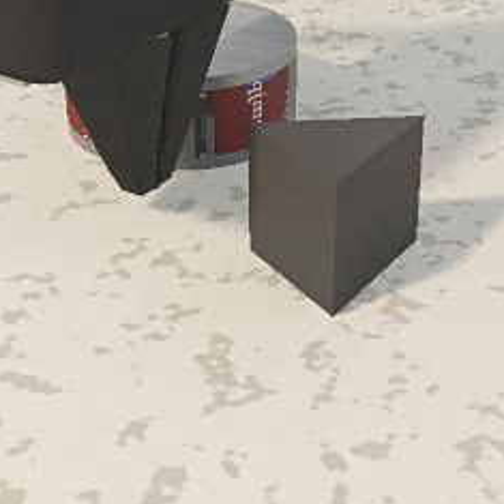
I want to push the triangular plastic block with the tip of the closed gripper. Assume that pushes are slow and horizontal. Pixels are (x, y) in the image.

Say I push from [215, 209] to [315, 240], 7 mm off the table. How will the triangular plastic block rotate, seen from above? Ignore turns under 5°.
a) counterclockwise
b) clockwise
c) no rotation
a
